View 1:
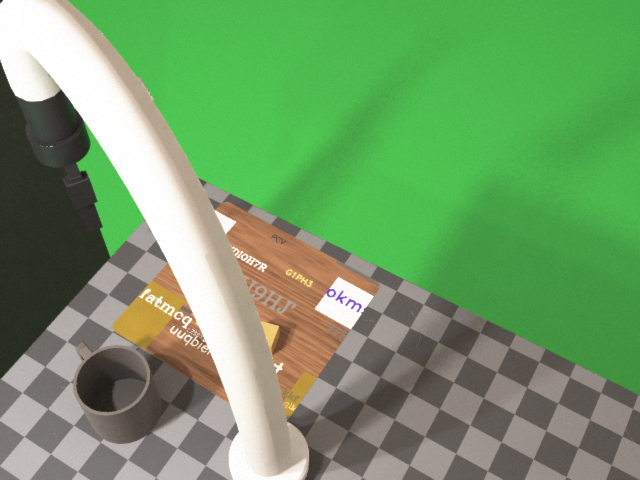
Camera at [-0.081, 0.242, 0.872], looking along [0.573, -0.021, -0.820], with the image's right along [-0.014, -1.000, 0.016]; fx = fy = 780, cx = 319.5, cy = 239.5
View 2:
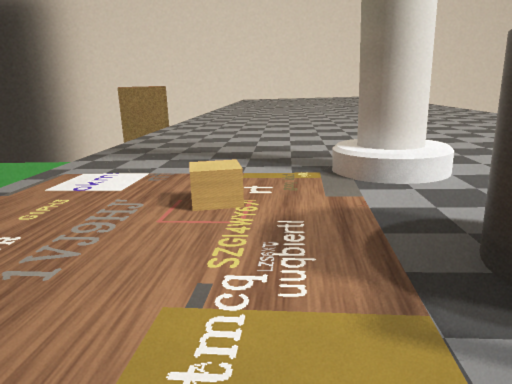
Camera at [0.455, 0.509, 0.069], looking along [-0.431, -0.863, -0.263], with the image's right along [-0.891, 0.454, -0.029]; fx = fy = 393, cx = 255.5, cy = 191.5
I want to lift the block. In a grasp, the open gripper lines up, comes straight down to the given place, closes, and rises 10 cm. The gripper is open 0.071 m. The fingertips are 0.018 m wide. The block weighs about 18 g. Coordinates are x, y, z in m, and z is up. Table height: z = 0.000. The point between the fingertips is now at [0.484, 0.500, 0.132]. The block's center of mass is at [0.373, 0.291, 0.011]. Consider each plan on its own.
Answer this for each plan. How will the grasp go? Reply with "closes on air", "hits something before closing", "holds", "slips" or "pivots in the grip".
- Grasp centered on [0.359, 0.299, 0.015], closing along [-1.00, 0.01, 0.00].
holds
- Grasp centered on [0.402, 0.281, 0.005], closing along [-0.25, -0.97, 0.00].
closes on air
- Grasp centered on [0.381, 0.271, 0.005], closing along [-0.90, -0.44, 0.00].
slips
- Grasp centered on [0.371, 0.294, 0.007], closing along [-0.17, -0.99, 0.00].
holds
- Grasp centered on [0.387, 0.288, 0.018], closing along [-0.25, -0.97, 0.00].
holds
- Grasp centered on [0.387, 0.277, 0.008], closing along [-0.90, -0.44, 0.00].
slips
